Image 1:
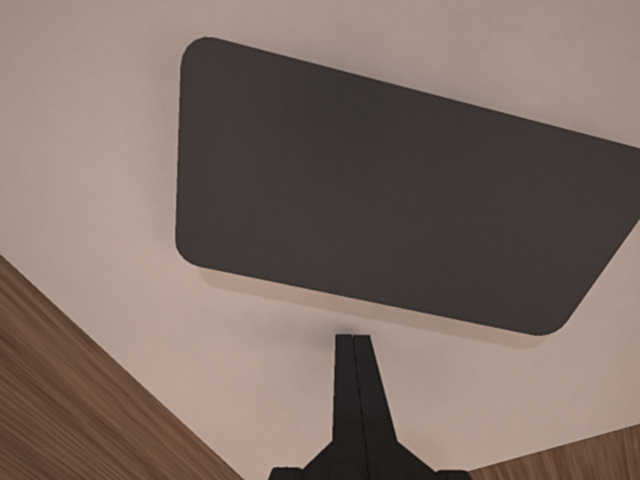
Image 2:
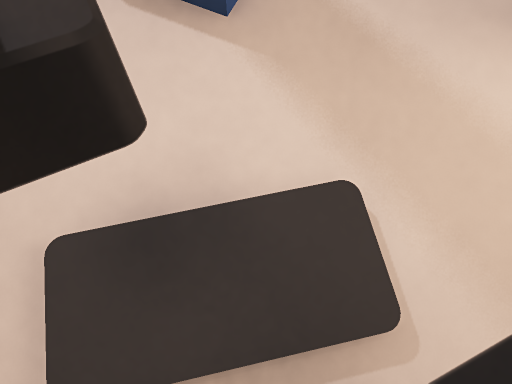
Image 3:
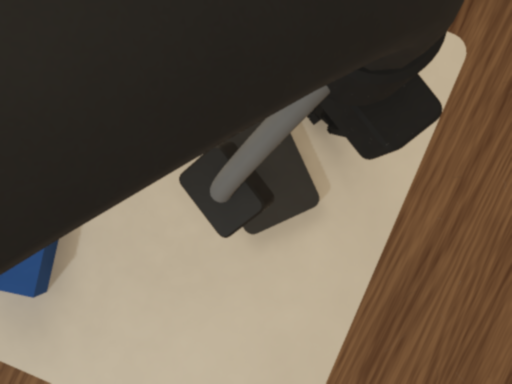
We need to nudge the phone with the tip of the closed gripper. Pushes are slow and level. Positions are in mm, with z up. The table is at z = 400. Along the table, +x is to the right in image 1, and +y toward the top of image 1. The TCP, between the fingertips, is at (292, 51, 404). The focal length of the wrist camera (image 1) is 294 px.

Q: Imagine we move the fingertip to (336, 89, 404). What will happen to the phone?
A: It slides, and turns counterclockwise by about 20° (seen from above).
